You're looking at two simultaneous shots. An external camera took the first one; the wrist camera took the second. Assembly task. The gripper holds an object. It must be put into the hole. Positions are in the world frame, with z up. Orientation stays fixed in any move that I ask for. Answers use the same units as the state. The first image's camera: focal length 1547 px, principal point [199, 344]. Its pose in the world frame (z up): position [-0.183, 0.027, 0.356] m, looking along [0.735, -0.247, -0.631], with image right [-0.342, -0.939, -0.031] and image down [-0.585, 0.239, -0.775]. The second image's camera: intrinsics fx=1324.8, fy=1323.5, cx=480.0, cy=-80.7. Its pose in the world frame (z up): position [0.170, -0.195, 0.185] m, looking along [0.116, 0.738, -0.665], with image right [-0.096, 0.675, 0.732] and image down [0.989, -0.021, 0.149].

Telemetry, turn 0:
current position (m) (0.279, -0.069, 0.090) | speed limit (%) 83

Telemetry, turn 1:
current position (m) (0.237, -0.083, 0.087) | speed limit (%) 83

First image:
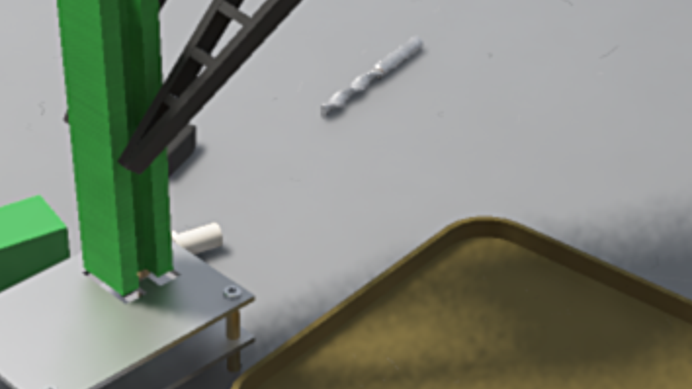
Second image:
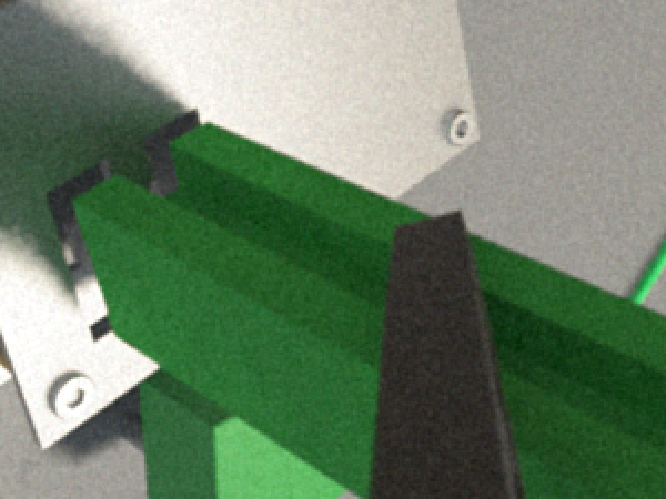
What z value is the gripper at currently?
0.087
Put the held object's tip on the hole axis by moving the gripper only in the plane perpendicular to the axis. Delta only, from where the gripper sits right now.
(0.000, -0.001, 0.000)
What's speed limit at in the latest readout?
83%
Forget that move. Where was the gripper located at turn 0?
(0.279, -0.069, 0.090)
